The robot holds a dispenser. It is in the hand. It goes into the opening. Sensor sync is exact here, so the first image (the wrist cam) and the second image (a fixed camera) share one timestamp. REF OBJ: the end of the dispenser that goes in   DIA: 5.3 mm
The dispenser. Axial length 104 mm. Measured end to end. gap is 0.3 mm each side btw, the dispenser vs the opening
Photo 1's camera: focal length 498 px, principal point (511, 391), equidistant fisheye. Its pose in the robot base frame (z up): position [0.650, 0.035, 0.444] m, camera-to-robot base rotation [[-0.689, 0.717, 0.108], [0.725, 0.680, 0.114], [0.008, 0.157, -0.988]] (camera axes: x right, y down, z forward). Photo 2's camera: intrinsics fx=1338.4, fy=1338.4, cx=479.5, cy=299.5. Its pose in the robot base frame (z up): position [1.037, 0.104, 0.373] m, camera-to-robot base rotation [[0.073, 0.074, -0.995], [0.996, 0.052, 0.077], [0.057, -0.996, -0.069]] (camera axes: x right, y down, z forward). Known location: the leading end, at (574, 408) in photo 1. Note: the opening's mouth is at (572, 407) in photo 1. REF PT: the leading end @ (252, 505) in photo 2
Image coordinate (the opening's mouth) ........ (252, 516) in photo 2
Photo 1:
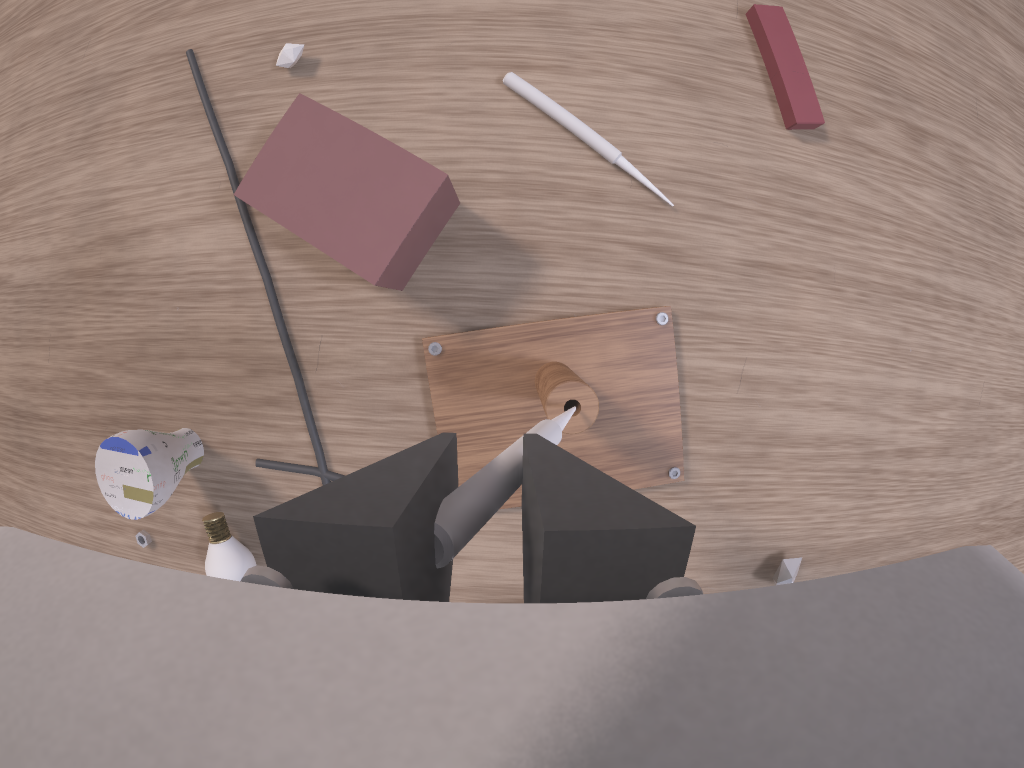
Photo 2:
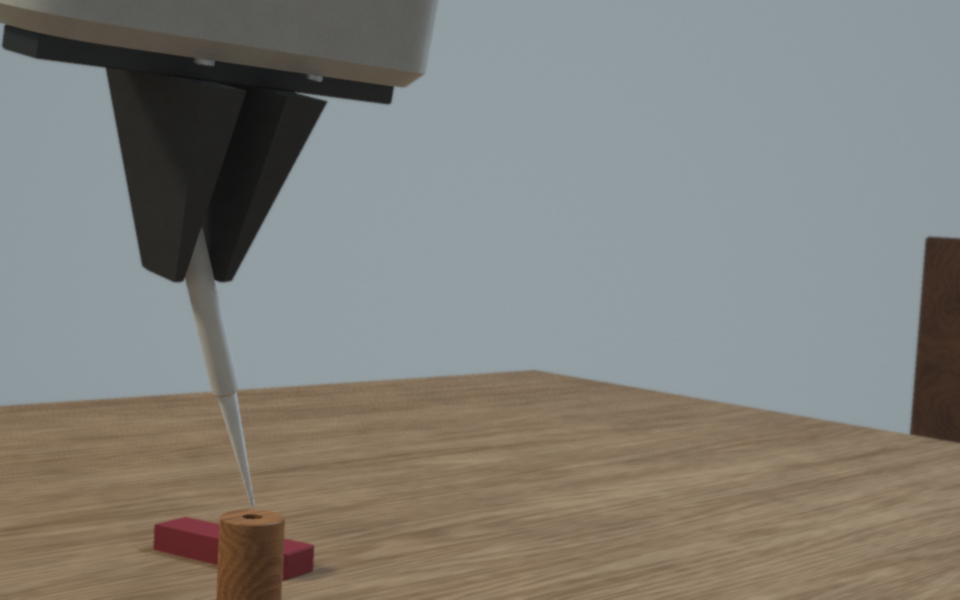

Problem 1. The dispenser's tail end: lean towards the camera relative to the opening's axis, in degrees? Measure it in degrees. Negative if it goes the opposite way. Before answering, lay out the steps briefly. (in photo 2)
If it were straight, the dispenser would be seen about 77° from end-on
It's seen about 66° from end-on
Its tail end leans 77 - 66 = 11° towards the camera, so its leading end points away from the camera
Answer: 11
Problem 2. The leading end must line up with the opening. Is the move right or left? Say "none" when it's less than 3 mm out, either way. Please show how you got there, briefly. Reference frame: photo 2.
Leading end at (252, 505), opening at (252, 516)
Gap along the axis ≈ 3.0 mm
Pushed straight in, it lands at (252, 516)
Its miss has a component of 0.3 px left
Scale that way ≈ 3.56 px/mm
Offset = 0.3 / 3.56 = 0.1 mm
Answer: none
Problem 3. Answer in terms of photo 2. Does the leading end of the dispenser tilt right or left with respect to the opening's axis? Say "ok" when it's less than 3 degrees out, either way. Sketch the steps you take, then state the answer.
Leading end at (252, 505)
50 mm back along its center line: (214, 342)
If it were straight, that would be at (260, 331)
The difference has a component of 45.1 px left
At about 3.66 px/mm, that's 45.1 / 3.66 = 12.3 mm
Its tail end leans asin(12.3 / 50) = 14° that way, so its leading end points right
Answer: right
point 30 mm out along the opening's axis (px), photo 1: (586, 428)
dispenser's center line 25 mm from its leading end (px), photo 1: (557, 424)
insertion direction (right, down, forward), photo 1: [-0.01, -0.16, 0.99]
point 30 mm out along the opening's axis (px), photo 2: (257, 412)
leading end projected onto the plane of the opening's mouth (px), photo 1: (573, 406)
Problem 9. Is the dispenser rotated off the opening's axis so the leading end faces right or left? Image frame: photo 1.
right
